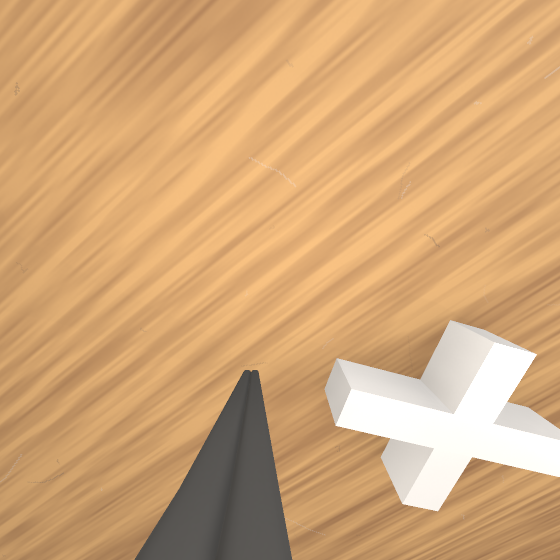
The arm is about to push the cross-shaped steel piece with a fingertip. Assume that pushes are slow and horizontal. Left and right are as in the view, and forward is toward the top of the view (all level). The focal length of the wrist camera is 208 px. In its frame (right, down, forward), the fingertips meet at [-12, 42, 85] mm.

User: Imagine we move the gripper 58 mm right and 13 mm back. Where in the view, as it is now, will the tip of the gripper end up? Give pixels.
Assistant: [389, 407]

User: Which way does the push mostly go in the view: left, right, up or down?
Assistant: right

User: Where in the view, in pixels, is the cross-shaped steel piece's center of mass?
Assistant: [444, 415]

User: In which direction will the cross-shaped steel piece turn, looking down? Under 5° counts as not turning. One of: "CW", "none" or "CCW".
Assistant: none
